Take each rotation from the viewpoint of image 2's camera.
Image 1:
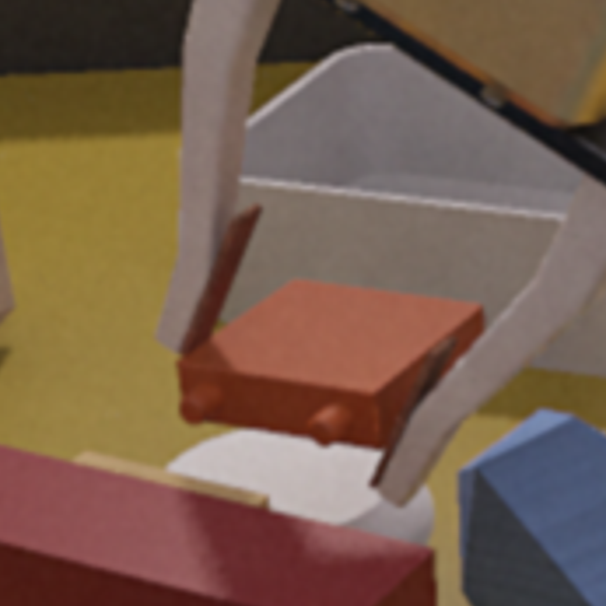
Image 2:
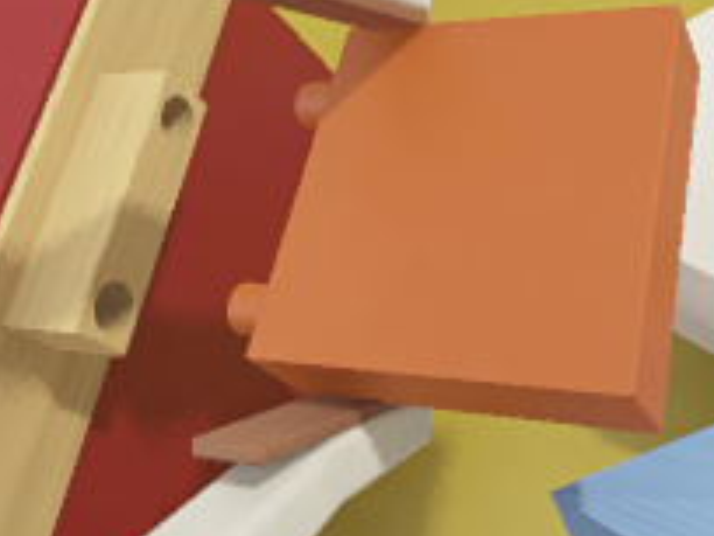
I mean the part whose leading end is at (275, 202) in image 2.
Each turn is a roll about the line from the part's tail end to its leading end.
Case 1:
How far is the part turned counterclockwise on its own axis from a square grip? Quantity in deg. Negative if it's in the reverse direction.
-29
